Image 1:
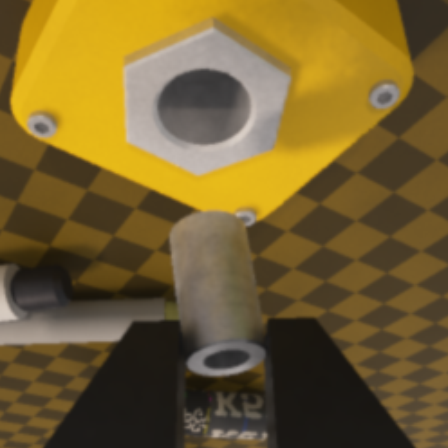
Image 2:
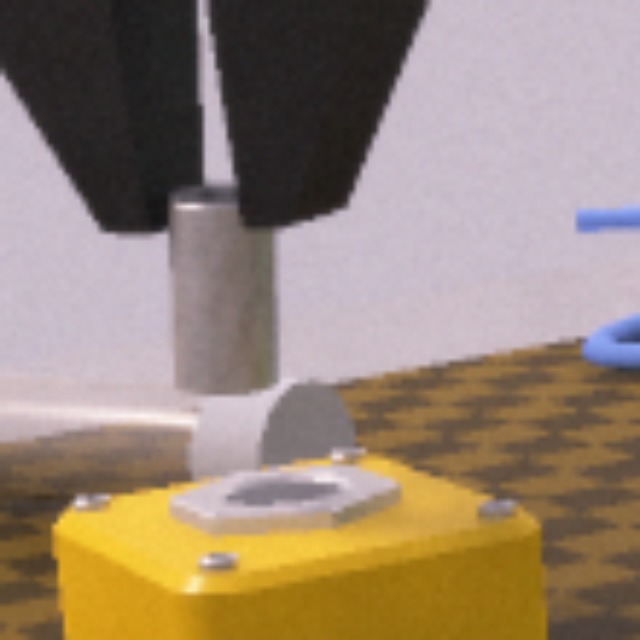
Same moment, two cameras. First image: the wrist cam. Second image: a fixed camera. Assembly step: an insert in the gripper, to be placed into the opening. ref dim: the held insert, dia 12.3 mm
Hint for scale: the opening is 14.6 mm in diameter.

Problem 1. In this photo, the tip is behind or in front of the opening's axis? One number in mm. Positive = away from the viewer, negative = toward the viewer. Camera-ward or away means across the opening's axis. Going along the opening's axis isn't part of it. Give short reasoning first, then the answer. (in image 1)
Image 1: tip at (207, 234), opening at (204, 113)
Image 2: tip at (227, 381), opening at (283, 489)
Let g be the gap along the axis, d the offset away from image 1's camera, and s the offset to the right in image 1
s ≈ -0.1 mm
In image 1 it looks 17.9 mm out along the axis: 0.68 g + 0.74 d = 17.9
In image 2 it looks 13.0 mm out along the axis: 0.98 g - 0.18 d - 0.11 s = 13.0
Solving: g = 15.1 mm, d = 10.3 mm
Answer: 10.3

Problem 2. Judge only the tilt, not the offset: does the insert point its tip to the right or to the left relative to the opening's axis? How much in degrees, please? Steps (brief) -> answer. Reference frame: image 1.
Tip at (207, 234)
20 mm back along its center line: (224, 347)
If it were straight, that would be at (211, 346)
The difference has a component of 13.3 px to the right
At about 6.81 px/mm, that's 13.3 / 6.81 = 2.0 mm
Its tail end leans asin(2.0 / 20) = 6° that way, so its tip points to the left
Answer: left, 6 degrees
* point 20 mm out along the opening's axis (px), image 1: (207, 217)
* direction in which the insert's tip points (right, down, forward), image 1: [-0.13, -0.92, 0.38]
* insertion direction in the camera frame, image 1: [-0.03, -0.91, 0.42]
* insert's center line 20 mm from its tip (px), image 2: (222, 211)
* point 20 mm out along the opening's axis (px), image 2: (268, 324)
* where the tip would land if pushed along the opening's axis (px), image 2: (239, 509)
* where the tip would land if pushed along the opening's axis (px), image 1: (205, 161)
